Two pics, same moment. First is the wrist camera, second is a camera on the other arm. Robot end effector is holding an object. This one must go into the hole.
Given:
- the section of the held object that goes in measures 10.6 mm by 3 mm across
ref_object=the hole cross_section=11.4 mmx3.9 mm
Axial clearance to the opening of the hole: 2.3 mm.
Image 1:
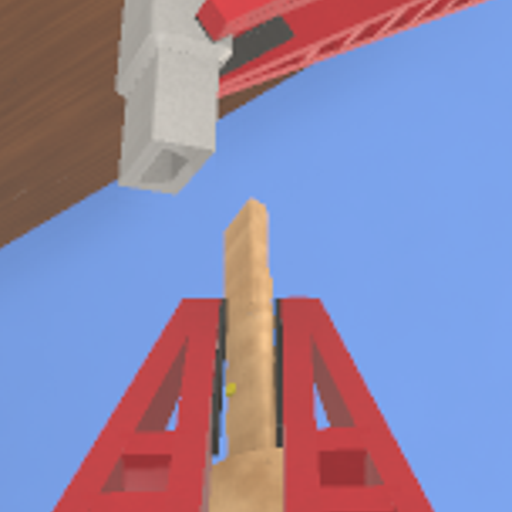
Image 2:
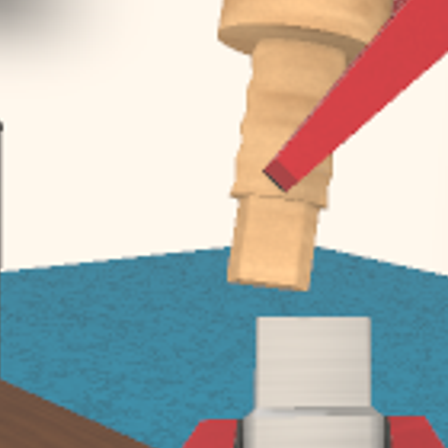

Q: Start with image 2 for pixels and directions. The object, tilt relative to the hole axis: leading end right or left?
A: Left
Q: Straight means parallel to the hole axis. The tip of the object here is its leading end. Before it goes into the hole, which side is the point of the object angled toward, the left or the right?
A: It's angled toward the left.
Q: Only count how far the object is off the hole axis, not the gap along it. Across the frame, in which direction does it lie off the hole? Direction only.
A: left
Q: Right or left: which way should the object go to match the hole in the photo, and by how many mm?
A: Right, 6 mm
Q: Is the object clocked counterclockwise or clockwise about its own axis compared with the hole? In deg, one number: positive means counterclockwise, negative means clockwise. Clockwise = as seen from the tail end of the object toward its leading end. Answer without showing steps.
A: 1
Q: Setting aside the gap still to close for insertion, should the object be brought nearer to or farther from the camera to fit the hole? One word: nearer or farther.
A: farther
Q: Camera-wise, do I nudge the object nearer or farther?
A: farther
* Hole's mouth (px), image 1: (164, 168)
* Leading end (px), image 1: (246, 216)
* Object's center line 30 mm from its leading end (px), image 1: (251, 448)
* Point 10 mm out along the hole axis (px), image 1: (158, 246)
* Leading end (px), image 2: (266, 284)
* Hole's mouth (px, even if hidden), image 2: (313, 322)
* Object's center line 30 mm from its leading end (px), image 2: (298, 69)
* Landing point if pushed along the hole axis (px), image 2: (266, 302)
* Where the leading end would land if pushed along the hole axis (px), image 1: (247, 200)
